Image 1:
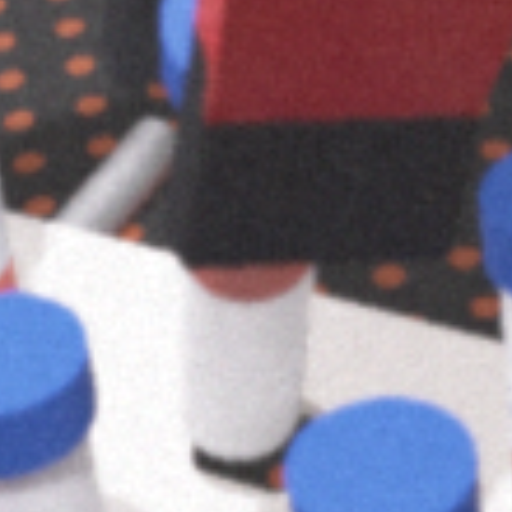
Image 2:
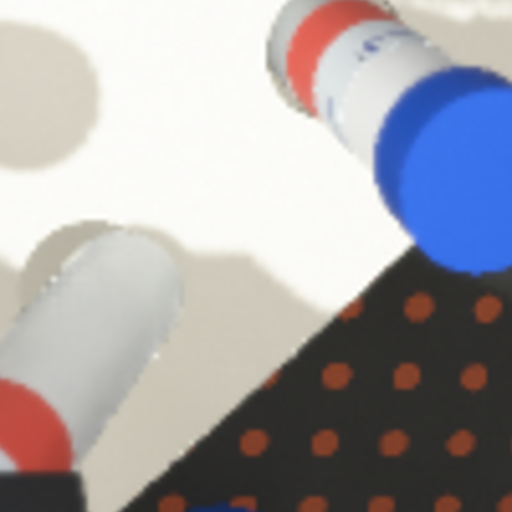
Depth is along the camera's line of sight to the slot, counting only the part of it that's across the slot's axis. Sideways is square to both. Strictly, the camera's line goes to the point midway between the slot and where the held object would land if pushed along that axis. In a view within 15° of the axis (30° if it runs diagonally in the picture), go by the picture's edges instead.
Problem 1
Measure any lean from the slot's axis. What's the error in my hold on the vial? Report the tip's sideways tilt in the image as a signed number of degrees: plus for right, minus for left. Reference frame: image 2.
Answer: 23.7°

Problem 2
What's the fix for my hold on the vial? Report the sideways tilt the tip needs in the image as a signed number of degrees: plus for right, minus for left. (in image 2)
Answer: -23.7°

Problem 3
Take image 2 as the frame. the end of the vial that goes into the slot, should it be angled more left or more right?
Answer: left

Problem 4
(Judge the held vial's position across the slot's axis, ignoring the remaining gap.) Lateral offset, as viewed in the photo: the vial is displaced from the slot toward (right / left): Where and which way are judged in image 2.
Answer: Right

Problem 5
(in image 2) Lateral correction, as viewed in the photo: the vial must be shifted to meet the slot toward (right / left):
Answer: Left
